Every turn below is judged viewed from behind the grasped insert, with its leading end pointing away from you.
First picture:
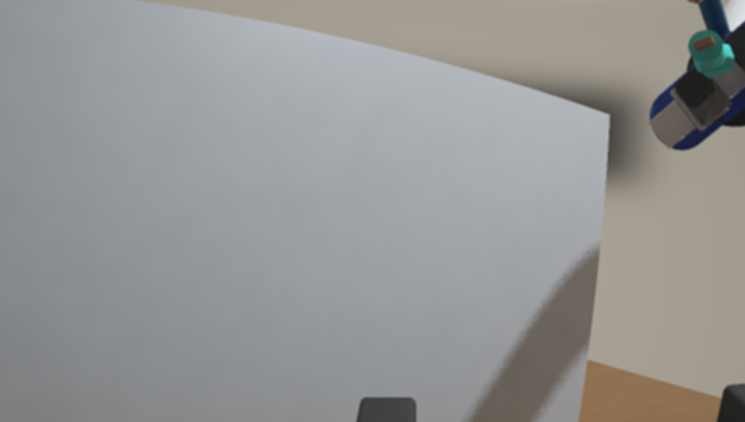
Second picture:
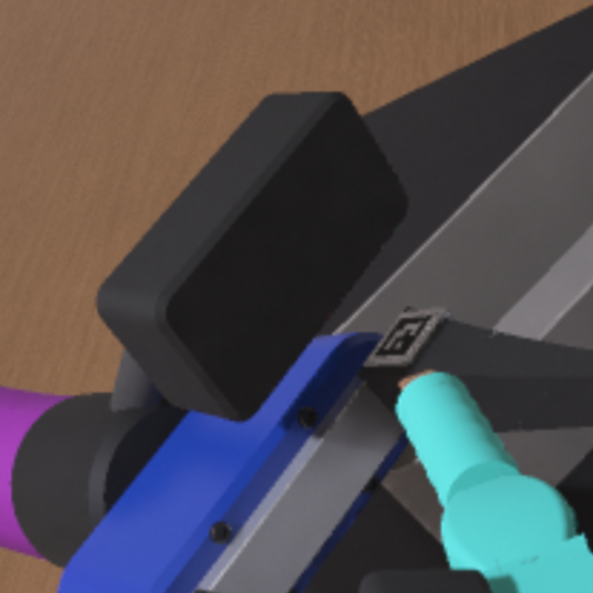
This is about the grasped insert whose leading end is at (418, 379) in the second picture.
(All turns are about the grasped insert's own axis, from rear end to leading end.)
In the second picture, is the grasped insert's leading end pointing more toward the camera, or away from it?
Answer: away
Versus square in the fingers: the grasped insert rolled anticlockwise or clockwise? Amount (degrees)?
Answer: anticlockwise, 20°
